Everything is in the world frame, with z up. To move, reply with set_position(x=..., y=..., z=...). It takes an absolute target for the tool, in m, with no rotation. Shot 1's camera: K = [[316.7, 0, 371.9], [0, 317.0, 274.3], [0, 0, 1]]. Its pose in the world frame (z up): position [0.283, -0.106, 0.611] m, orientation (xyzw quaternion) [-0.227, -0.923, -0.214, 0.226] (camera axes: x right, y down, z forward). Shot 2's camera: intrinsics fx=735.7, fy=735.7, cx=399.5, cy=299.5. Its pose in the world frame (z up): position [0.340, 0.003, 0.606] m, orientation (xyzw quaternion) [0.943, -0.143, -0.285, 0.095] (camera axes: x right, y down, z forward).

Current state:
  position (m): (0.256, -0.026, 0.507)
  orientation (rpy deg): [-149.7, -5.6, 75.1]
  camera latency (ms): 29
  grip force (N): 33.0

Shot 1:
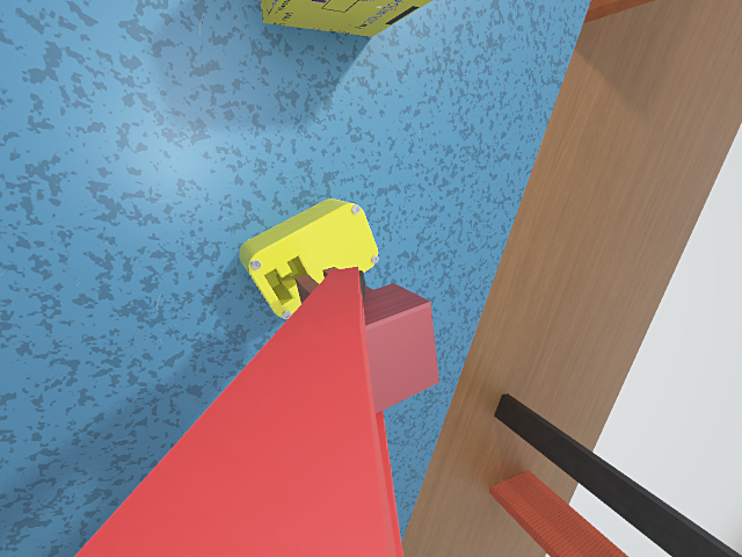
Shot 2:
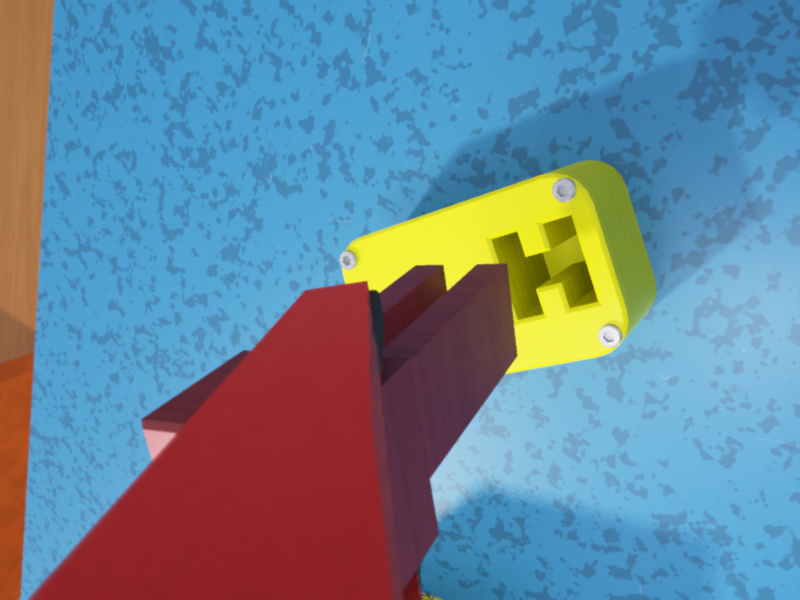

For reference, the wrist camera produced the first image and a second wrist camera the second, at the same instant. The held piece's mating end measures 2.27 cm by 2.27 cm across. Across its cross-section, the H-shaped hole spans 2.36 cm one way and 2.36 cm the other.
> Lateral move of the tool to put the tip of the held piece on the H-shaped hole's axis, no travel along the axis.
set_position(x=0.264, y=-0.026, z=0.507)

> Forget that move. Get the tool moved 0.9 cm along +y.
set_position(x=0.256, y=-0.017, z=0.507)
